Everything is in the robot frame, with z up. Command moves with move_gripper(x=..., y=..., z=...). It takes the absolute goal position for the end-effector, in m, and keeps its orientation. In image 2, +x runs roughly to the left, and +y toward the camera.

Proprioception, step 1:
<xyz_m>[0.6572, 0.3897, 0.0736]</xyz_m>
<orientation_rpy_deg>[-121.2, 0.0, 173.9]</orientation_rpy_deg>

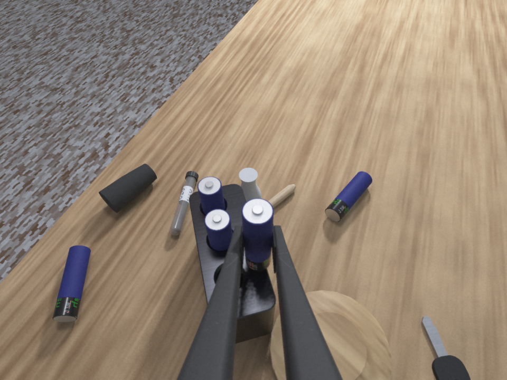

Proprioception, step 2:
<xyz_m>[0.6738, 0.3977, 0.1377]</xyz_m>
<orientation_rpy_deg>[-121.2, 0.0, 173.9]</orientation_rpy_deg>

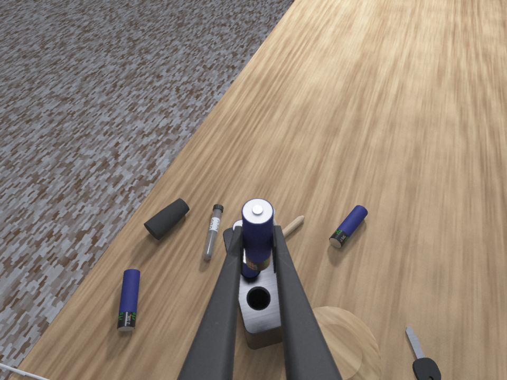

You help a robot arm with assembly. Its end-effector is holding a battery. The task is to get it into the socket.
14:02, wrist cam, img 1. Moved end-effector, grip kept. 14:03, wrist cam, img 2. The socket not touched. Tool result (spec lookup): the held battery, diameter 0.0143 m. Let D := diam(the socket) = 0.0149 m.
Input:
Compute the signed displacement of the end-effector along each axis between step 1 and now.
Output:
[0.0166, 0.0080, 0.0641]
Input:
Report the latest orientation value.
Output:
[-121.2, 0.0, 173.9]
